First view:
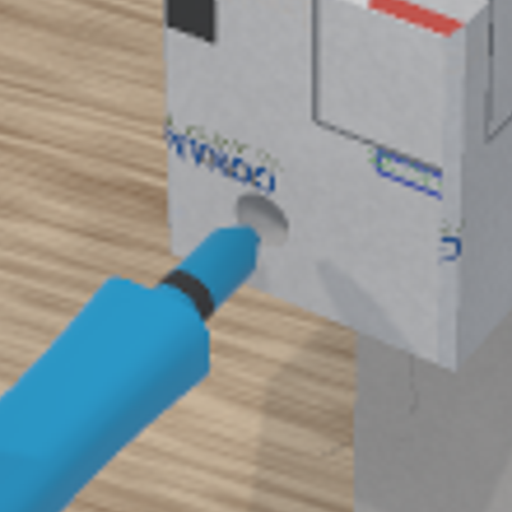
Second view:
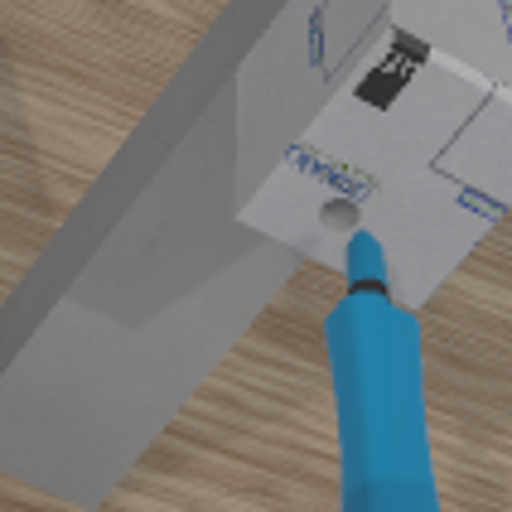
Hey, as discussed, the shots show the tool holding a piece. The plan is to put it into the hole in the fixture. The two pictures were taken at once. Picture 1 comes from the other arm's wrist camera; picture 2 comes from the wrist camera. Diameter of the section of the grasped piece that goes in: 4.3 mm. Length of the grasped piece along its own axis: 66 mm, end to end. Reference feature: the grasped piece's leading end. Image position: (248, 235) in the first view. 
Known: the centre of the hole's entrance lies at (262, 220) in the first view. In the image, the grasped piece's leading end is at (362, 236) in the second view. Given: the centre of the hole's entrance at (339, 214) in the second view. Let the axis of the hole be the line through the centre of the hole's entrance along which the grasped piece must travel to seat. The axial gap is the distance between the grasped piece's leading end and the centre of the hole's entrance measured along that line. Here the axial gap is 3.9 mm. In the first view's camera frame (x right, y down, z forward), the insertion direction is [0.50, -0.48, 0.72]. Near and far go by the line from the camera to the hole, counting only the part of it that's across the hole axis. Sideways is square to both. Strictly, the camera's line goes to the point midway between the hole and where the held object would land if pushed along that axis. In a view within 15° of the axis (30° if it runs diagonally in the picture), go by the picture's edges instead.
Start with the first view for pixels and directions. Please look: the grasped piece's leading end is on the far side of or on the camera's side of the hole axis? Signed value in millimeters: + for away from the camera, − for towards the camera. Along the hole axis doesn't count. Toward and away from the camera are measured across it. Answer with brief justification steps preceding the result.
The first view: tip at (248, 235), hole at (262, 220)
The second view: tip at (362, 236), hole at (339, 214)
Let g be the gap along the axis, d the offset away from the first view's camera, and s the offset downward in the first view
s ≈ 0.1 mm
In the first view it looks 1.5 mm out along the axis: 0.77 g + 0.64 d = 1.5
In the second view it looks 2.3 mm across the axis (right is positive): -0.94 d + 0.33 s = 2.3
Solving: g = 4.0 mm, d = -2.4 mm
=> -2.4
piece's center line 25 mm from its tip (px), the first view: (46, 438)
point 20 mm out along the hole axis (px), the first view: (103, 375)
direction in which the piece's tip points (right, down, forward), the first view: [0.49, -0.49, 0.72]
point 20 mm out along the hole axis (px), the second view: (350, 367)
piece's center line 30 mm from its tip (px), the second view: (389, 496)
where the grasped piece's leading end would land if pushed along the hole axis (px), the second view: (360, 209)
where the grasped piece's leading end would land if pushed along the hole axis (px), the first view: (278, 206)
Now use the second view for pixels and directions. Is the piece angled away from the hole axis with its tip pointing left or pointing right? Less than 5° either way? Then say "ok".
ok
